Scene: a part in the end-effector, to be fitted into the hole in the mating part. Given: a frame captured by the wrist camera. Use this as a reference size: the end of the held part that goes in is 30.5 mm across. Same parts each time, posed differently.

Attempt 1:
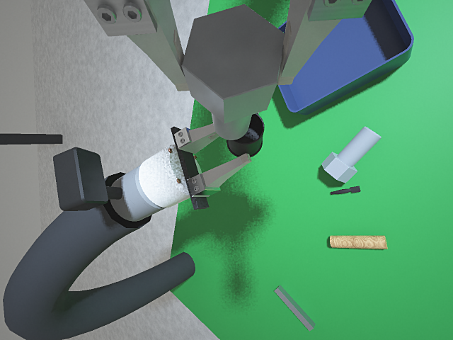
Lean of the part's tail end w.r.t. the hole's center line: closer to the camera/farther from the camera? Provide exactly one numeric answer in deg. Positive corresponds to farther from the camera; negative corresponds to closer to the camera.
-6
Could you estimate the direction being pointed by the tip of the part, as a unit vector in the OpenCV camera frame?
[0.01, 0.18, 0.98]
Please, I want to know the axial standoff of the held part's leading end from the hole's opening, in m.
0.0065

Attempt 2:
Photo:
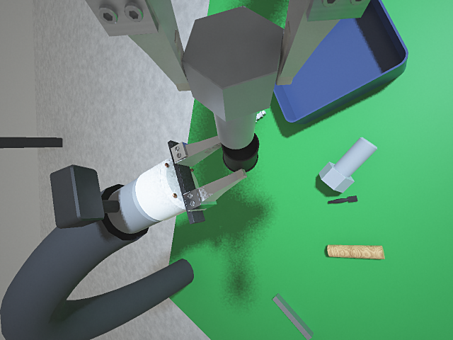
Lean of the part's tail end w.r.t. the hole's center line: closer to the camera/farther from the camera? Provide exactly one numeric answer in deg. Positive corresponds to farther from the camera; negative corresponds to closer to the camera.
2
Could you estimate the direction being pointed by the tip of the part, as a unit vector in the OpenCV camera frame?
[0.05, 0.31, 0.95]
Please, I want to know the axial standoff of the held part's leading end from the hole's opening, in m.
0.0120
